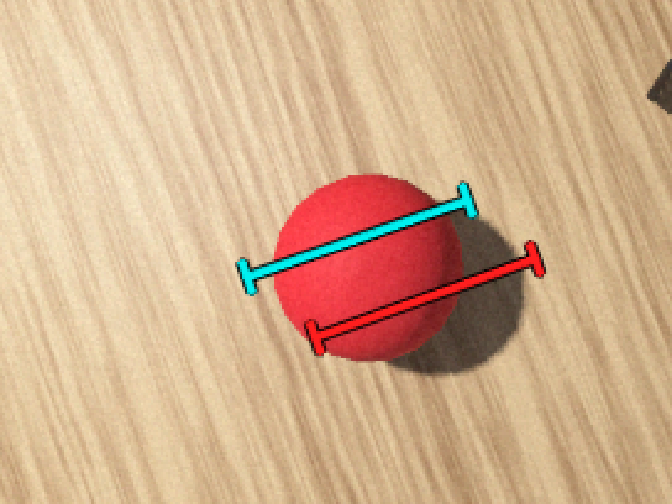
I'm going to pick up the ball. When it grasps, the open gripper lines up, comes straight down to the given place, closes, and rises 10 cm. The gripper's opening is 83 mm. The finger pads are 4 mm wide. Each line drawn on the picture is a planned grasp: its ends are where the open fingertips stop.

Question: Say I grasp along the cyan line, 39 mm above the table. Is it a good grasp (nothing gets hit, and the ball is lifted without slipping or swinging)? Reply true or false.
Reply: true
